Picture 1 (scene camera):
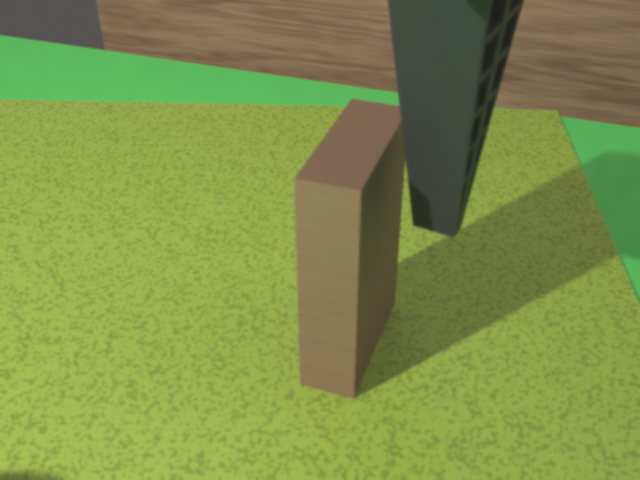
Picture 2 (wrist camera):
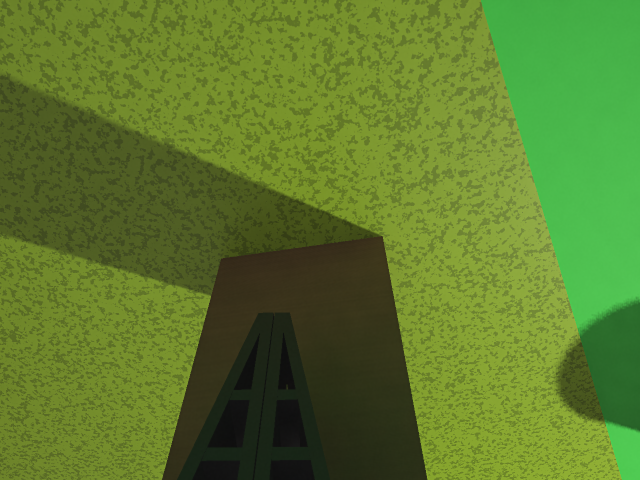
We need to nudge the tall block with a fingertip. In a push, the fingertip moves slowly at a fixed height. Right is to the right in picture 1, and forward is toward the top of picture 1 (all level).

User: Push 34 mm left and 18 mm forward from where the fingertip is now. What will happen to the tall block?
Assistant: It starts to tip over.
